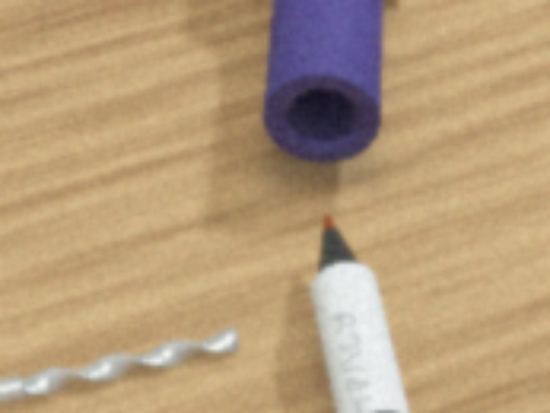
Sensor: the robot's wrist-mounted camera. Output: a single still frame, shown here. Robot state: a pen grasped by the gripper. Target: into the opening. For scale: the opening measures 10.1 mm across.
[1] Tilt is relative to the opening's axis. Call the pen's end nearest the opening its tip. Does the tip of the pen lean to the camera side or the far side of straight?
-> It leans to the far side, by 3°.

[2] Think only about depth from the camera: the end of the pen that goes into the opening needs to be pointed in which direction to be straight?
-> Toward the camera

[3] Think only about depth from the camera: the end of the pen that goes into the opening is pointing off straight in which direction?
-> Away from the camera

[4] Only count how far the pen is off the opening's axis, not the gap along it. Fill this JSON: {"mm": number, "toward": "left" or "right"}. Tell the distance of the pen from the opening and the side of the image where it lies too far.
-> {"mm": 1.3, "toward": "right"}

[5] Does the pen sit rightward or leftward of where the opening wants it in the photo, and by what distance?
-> Rightward, 1.3 mm

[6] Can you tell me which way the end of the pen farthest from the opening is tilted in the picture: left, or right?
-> Right

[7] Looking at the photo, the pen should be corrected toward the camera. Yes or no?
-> Yes

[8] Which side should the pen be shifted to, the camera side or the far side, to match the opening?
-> The camera side, 5.8 mm.

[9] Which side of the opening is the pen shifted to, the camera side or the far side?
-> The far side, 5.8 mm.
